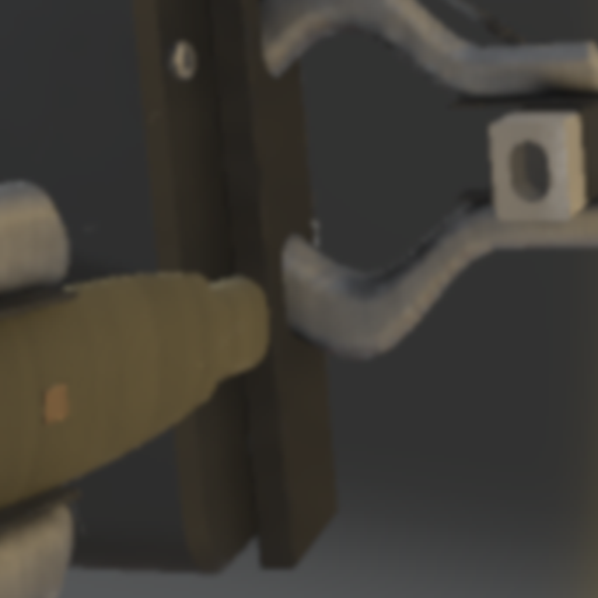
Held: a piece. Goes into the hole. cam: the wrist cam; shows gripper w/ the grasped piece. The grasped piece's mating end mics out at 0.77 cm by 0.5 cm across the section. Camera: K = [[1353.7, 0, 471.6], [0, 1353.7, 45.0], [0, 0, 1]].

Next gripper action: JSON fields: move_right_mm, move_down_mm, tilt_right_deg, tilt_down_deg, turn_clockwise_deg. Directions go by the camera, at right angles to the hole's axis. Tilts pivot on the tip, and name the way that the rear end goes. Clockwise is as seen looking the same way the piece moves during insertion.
{"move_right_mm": 5.9, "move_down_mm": -0.6, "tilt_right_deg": 5, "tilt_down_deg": 5, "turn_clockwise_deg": -1}
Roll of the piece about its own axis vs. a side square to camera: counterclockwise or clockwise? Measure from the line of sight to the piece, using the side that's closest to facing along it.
clockwise
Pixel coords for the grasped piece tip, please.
(243, 322)
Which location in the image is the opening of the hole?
(529, 171)
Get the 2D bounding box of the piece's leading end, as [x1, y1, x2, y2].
[219, 277, 268, 366]
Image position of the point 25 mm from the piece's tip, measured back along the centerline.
(40, 392)
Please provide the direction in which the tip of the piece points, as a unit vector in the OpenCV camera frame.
[0.41, -0.01, 0.91]
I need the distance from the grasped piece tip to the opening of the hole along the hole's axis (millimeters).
65.4 mm
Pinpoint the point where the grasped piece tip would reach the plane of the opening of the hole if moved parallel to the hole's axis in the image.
(486, 173)
